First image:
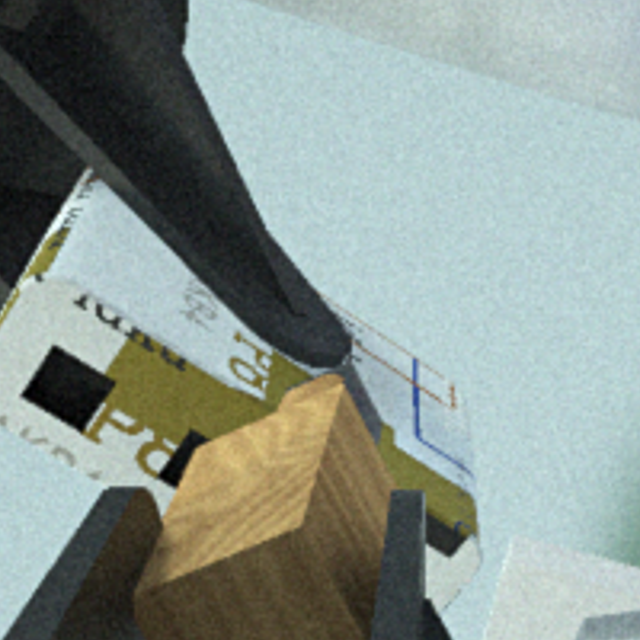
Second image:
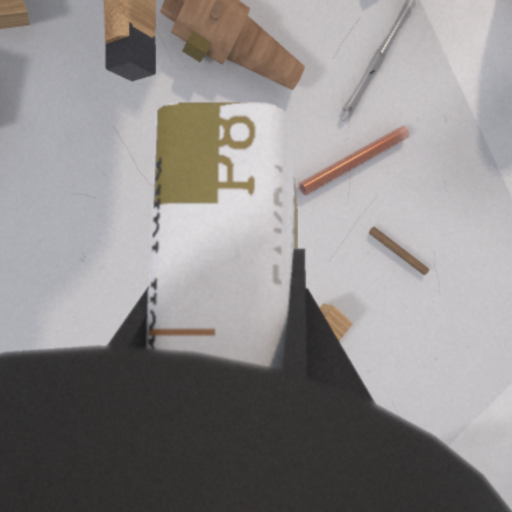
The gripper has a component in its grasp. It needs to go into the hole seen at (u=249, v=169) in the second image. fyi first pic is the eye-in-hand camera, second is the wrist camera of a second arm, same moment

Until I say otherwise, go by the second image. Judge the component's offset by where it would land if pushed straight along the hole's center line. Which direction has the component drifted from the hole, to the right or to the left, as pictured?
It has drifted to the left.
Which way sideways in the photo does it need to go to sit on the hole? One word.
right
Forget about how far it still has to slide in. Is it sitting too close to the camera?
No
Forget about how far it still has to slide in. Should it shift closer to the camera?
Yes
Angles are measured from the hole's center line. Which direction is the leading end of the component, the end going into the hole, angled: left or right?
right
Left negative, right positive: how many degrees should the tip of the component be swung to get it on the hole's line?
-3°
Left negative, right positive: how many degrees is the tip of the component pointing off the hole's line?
3°
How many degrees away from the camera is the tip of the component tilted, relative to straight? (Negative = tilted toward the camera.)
6°
